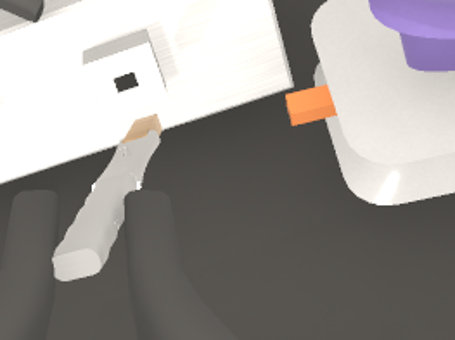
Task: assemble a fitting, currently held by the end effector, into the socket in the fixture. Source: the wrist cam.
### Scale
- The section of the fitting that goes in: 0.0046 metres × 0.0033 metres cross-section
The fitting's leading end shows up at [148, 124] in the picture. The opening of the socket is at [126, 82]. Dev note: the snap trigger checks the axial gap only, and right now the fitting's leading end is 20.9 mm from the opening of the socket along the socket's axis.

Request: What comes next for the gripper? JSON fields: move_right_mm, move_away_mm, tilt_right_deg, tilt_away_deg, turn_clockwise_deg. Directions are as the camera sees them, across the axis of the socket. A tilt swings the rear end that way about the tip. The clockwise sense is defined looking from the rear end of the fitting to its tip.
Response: {"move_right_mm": -3.5, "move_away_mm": -0.9, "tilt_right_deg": 11, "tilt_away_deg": 12, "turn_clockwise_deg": 1}

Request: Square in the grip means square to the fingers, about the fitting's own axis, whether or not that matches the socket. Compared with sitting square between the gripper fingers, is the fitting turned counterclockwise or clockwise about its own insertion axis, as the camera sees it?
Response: Counterclockwise
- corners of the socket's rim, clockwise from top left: [112, 78], [133, 71], [139, 85], [118, 92]
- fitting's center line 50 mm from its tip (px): [97, 223]
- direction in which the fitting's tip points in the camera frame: [0.21, -0.31, 0.93]
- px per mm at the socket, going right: 4.5
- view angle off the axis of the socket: 23°
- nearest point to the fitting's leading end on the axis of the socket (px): [130, 122]
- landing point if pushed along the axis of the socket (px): [142, 83]
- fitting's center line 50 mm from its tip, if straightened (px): [174, 283]
